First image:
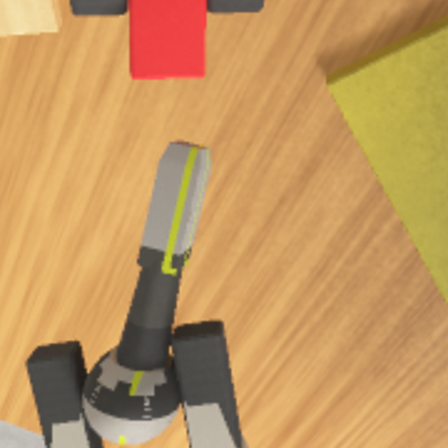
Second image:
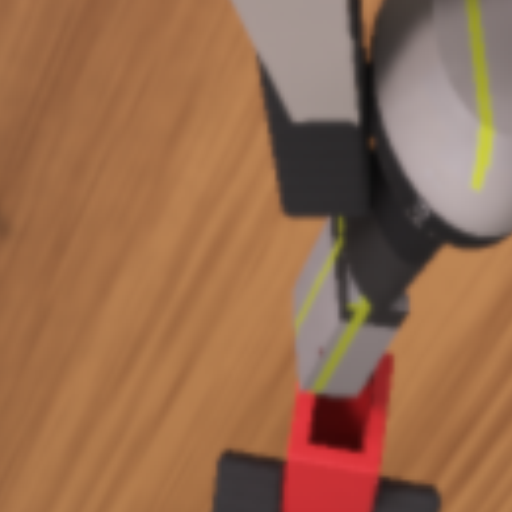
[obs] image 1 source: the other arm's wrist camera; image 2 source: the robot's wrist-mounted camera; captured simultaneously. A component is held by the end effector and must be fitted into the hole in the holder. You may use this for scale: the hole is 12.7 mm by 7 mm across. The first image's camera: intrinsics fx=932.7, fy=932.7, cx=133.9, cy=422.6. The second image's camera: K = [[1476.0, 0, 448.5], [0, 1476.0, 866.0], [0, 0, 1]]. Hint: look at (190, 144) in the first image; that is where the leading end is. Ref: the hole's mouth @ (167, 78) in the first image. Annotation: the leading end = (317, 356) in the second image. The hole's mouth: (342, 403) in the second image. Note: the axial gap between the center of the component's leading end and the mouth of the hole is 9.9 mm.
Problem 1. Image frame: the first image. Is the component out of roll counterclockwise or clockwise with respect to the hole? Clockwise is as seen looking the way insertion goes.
counterclockwise
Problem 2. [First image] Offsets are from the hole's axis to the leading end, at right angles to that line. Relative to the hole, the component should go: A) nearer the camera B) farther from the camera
B
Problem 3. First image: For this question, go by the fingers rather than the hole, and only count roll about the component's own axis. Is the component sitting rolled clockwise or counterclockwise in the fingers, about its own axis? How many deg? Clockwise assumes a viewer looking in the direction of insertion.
5° counterclockwise
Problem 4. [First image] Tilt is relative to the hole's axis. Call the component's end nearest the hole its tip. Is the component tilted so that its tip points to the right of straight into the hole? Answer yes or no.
yes
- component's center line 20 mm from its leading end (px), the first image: (162, 268)
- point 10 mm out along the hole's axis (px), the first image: (167, 145)
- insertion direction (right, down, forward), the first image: [-0.02, -0.93, -0.36]
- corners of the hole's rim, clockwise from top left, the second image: (320, 352), (377, 363), (364, 454), (306, 444)
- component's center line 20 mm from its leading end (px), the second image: (377, 249)
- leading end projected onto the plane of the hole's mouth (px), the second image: (311, 405)
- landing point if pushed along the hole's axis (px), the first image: (190, 77)
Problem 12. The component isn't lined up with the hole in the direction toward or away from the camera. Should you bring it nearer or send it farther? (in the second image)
Farther
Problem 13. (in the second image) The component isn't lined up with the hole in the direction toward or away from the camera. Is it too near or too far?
Too near
